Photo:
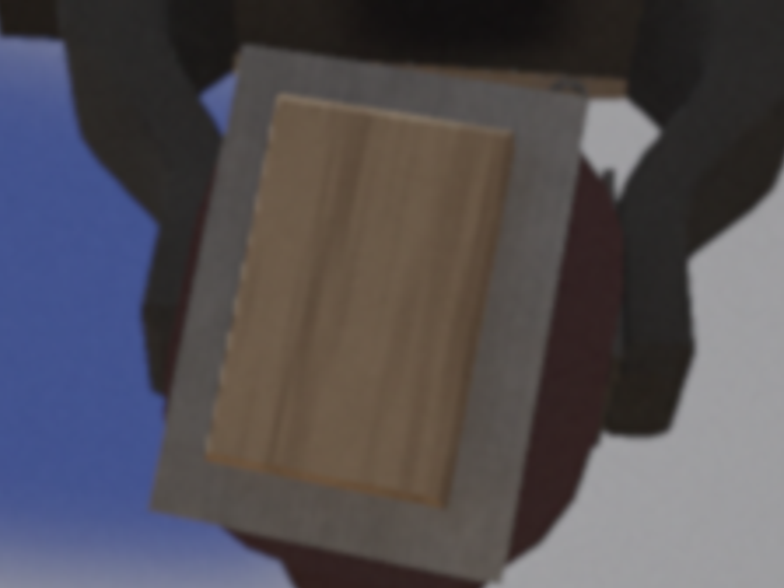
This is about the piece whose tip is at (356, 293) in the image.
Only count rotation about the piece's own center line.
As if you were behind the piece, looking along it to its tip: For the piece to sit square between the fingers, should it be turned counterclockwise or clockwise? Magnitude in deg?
Clockwise, 7°
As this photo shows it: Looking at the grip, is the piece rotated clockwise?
Yes
